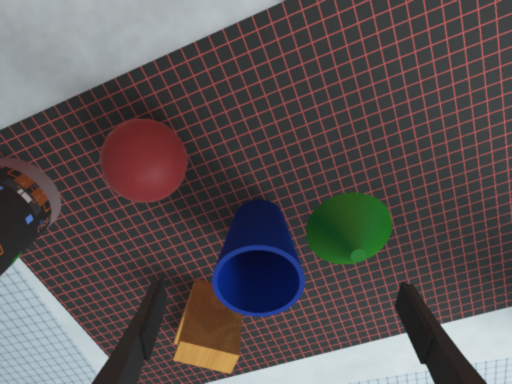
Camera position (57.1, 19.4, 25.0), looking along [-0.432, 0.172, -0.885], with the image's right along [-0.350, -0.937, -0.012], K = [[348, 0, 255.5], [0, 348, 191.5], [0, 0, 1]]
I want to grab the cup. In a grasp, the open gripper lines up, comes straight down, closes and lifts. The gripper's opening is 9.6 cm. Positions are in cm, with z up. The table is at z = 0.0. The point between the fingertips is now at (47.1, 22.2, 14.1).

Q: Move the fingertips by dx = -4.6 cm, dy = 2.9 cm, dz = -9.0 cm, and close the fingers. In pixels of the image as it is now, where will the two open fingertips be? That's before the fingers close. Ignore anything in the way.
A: (189, 256) and (323, 258)

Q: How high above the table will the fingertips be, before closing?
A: 5.1 cm

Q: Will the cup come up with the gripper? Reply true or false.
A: true

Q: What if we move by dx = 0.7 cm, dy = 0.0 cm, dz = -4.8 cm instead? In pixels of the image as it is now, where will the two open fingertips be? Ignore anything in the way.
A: (181, 217) and (363, 219)

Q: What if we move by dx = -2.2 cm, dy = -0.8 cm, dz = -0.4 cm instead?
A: (206, 315) and (420, 318)

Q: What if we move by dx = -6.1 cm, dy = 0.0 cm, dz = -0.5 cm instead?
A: (224, 369) and (415, 372)

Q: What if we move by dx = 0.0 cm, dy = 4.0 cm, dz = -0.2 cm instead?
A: (85, 310) and (303, 313)

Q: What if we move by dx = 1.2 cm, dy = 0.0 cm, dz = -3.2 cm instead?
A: (170, 225) and (369, 227)

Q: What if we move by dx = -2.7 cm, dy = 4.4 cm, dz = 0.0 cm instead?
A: (109, 355) and (313, 358)

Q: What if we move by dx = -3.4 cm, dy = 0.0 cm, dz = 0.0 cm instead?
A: (200, 344) and (410, 347)

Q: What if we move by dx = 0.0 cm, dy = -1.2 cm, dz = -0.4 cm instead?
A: (193, 277) and (421, 280)
